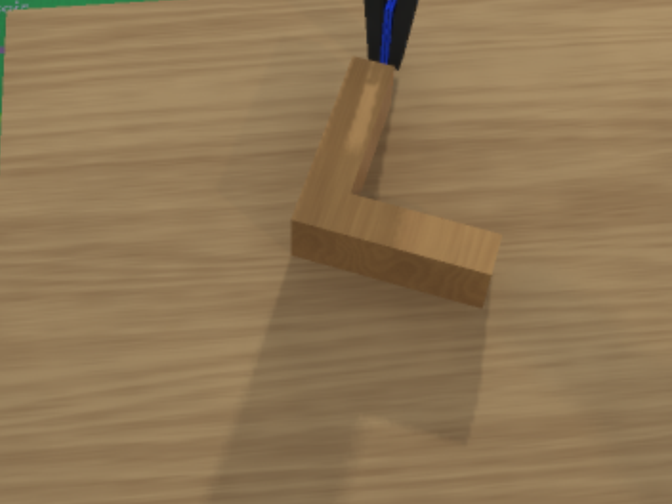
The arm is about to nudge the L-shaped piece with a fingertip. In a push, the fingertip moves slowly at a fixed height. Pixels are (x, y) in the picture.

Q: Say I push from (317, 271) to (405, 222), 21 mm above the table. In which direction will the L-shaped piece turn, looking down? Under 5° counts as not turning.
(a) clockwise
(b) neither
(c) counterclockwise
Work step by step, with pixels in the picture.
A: In the picture, it goes mostly right.
The center of mass is at (373, 197). Projected to the push's height, it's at (374, 190).
The push's line passes below the center of mass.
Pushing right, below the center of mass, turns it counterclockwise.
Answer: c
